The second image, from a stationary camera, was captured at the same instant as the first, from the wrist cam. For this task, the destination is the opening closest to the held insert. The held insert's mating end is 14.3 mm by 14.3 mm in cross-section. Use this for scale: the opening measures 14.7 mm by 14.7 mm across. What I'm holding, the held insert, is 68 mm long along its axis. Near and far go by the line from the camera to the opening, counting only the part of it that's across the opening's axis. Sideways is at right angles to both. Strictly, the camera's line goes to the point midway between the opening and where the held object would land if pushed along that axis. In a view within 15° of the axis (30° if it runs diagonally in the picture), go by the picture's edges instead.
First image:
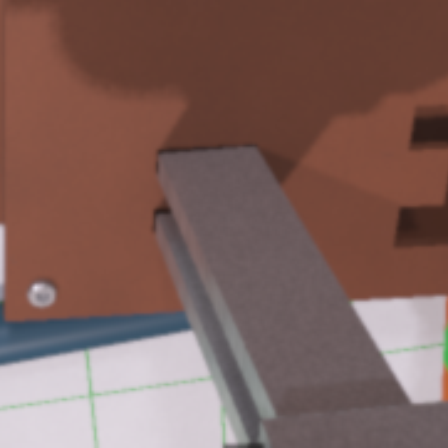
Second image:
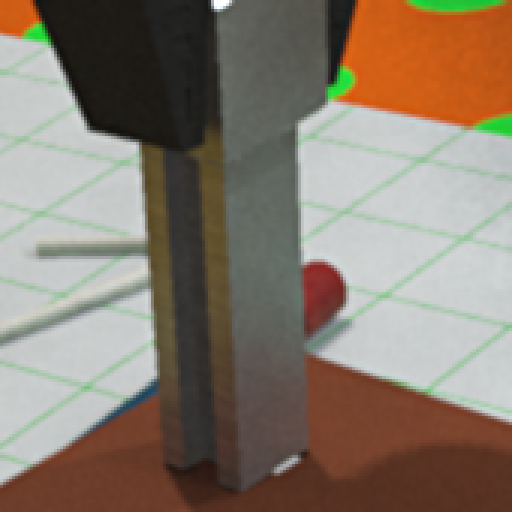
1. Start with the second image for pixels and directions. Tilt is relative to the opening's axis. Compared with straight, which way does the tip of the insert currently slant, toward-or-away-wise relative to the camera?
Away from the camera
